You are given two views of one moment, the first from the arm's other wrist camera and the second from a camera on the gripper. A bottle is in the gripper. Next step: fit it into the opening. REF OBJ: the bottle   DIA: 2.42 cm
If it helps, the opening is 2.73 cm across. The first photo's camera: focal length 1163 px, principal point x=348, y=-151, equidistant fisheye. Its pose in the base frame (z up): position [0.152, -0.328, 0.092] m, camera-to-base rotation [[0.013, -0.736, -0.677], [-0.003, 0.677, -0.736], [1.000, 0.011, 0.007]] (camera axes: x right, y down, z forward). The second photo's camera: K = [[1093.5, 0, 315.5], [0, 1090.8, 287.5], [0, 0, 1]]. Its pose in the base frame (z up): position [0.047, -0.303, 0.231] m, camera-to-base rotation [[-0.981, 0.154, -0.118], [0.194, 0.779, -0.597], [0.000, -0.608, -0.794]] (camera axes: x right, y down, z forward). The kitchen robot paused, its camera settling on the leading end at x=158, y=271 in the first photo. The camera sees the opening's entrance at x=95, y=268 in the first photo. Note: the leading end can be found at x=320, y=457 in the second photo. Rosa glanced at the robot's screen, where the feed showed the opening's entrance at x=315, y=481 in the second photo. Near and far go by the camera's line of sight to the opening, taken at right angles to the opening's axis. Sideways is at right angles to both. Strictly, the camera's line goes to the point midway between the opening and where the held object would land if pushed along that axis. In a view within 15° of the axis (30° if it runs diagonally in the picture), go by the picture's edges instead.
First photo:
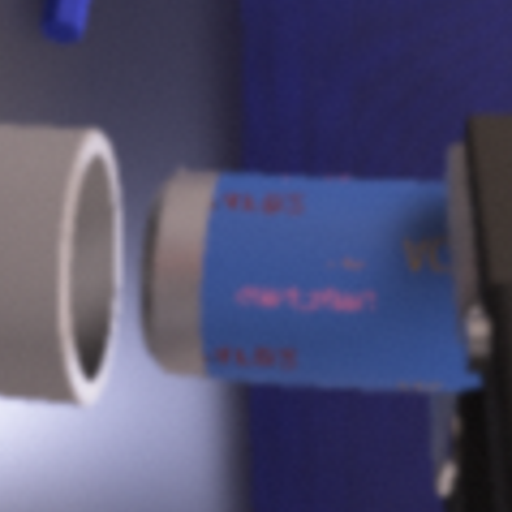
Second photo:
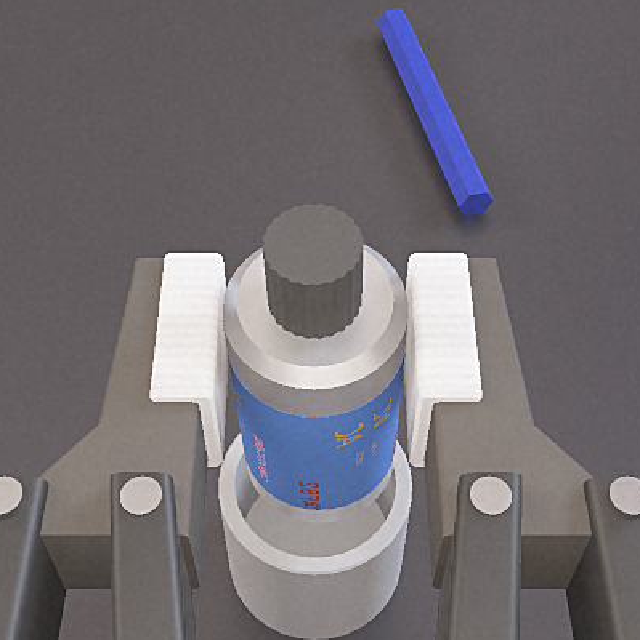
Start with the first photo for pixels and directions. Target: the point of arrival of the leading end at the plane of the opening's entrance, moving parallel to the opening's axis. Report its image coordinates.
x=97, y=268
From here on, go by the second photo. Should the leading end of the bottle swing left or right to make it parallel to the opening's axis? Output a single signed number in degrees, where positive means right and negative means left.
-1
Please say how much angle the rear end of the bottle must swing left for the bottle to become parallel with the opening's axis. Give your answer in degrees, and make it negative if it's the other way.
-1
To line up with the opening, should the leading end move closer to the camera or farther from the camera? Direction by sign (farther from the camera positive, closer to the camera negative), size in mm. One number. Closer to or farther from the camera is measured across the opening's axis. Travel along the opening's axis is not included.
-0.7
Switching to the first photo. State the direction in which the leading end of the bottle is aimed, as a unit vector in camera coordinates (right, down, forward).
[-1.00, -0.03, 0.05]
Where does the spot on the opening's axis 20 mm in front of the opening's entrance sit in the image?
x=267, y=275
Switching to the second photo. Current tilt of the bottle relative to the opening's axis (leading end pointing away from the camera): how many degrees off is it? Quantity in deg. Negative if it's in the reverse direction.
3
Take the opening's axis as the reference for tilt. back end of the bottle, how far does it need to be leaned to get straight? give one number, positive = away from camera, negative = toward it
+3°
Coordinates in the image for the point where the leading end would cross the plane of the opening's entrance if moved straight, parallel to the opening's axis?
x=320, y=478
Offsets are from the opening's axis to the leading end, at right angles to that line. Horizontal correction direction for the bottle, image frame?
left
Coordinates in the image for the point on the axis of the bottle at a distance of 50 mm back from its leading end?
x=314, y=287
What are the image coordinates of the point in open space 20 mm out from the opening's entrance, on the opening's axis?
x=315, y=421
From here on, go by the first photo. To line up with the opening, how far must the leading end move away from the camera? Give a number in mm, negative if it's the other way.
-1.1
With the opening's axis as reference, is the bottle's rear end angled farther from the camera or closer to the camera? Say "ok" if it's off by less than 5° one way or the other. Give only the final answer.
ok
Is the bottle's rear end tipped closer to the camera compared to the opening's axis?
Yes
